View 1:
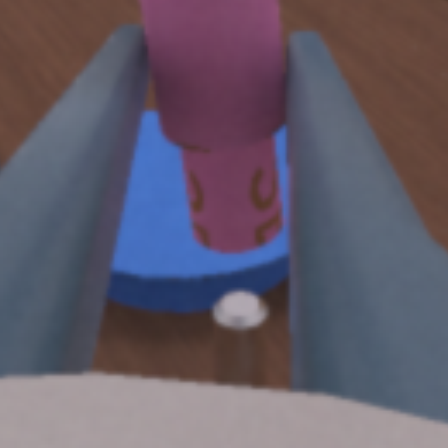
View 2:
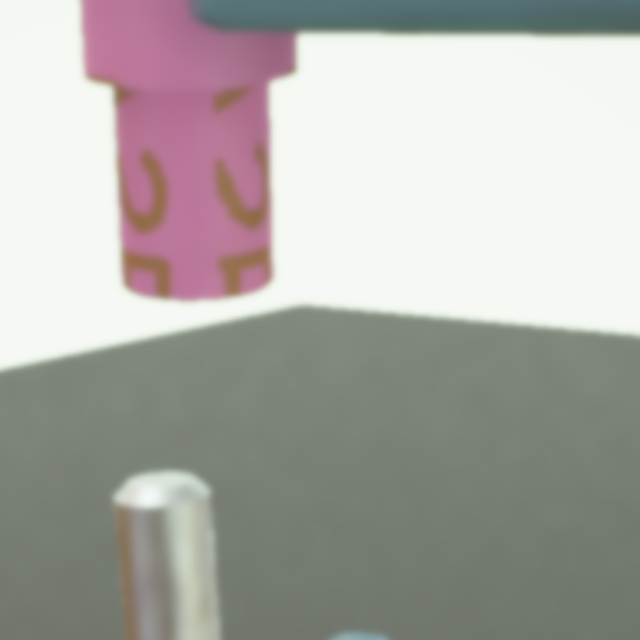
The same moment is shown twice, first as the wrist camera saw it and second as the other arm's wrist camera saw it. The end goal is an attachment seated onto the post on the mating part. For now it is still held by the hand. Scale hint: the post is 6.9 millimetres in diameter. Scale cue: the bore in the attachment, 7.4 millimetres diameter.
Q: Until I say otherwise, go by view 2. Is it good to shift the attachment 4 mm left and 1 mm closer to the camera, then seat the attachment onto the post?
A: Not yet. Swing the attachment's upper end 6 deg farther from the camera, pivoting on its bottom. Then make that move, and push it straight on.
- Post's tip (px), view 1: (240, 303)
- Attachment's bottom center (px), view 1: (238, 227)
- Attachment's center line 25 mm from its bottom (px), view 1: (214, 35)
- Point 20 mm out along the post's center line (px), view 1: (240, 165)
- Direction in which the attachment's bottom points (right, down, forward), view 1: [0.09, 0.91, 0.41]
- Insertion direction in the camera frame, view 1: [-0.02, 0.92, 0.40]
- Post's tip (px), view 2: (160, 480)
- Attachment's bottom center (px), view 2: (197, 284)
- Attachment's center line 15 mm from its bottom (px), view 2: (190, 67)
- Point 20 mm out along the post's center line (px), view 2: (139, 198)
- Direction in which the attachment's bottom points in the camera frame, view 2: [0.03, 0.93, 0.37]
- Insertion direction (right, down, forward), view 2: [0.06, 0.96, 0.27]
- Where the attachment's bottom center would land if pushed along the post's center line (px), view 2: (211, 474)
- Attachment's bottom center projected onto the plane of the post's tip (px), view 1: (238, 322)
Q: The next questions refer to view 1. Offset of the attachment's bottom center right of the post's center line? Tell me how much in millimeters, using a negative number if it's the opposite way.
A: 0
